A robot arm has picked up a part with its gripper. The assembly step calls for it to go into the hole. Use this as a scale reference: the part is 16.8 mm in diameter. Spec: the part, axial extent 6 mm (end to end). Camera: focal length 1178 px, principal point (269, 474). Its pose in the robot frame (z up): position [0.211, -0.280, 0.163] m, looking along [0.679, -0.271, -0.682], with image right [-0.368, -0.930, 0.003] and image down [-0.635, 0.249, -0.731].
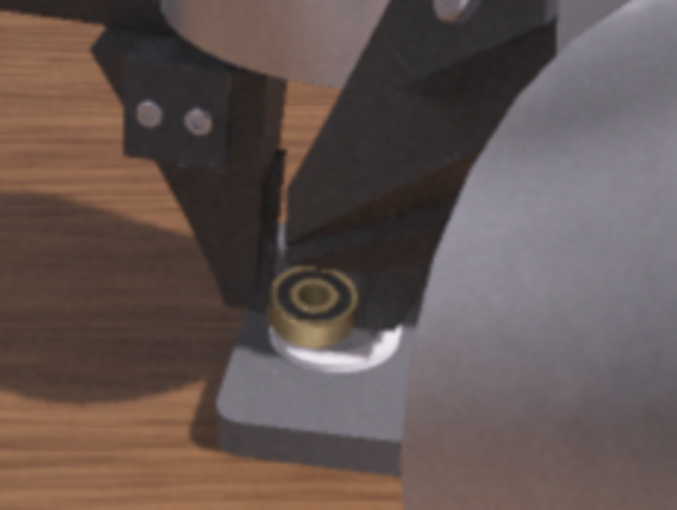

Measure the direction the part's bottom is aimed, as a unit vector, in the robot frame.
[0.15, -0.01, -0.99]
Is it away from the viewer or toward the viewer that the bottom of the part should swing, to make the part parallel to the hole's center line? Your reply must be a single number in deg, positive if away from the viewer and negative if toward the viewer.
-8
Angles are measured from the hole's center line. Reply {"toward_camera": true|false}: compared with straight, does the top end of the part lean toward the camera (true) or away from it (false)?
{"toward_camera": true}
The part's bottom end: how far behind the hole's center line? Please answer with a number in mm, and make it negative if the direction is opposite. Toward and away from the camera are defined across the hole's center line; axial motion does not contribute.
0
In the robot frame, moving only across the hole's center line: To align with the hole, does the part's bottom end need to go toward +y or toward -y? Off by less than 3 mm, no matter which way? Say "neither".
-y
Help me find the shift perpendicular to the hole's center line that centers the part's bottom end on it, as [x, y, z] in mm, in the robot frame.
[-1.9, -3.9, 0.0]
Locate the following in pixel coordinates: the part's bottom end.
(311, 316)
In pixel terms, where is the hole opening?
(334, 324)
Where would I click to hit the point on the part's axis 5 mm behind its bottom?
(313, 297)
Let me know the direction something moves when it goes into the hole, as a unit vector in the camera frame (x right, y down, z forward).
[0.00, 0.73, 0.68]
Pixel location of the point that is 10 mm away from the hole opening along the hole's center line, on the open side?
(336, 280)
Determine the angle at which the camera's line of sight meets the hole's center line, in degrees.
54°
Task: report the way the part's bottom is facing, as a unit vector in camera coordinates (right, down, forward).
[-0.05, 0.62, 0.78]
